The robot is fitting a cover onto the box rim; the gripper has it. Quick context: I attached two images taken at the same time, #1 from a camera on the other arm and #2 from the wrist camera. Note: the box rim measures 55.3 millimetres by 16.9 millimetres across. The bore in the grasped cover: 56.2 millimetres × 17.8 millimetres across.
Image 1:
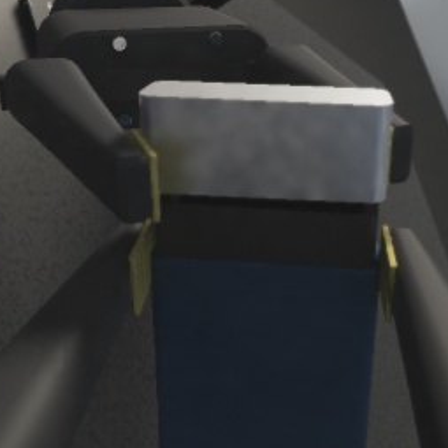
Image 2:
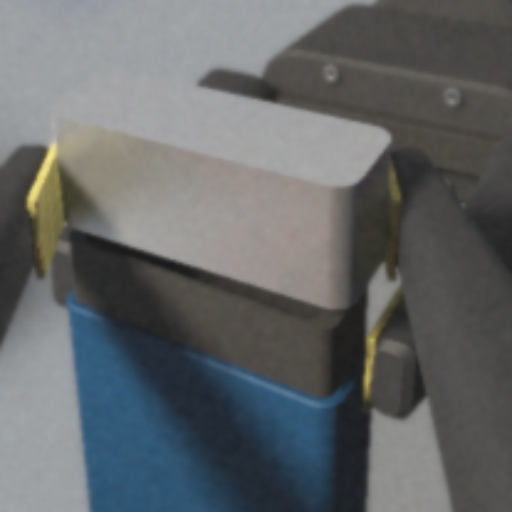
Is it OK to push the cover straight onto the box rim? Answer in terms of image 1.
Not yet. Tilt the cover's tail end 2° toward the camera, pivoting on its leading end. Turn it 2° clockwise, as seen from its tail end. Move the cover 0.07 cm right and 0.17 cm away from the camera. Then slide it straight on.
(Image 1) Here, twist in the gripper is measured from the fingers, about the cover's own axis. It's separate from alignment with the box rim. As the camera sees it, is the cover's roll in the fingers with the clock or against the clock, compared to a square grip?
with the clock
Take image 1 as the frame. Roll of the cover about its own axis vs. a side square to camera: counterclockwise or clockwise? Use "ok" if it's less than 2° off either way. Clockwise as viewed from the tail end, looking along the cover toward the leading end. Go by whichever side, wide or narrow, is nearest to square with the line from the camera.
clockwise
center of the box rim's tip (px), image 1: [268, 196]
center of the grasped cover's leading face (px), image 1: [265, 185]
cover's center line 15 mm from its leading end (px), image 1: [266, 126]
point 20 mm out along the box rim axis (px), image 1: [269, 119]
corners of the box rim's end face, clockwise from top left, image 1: [169, 178], [377, 191], [379, 216], [151, 202]
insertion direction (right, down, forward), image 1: [-0.03, 0.94, 0.35]
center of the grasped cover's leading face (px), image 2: [220, 235]
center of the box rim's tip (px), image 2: [213, 256]
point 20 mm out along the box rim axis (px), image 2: [210, 159]
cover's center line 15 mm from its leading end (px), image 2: [216, 164]
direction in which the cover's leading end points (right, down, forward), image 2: [0.02, 0.90, 0.43]
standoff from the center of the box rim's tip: 0.35 cm
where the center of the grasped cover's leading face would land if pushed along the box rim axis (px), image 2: [220, 252]
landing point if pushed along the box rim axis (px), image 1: [265, 198]
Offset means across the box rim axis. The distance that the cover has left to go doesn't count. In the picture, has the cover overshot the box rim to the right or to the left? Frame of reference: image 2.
It has overshot to the right.
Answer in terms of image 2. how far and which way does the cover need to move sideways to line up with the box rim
1.4 mm left
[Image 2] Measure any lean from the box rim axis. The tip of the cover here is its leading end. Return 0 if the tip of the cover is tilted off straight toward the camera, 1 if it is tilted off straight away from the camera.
1
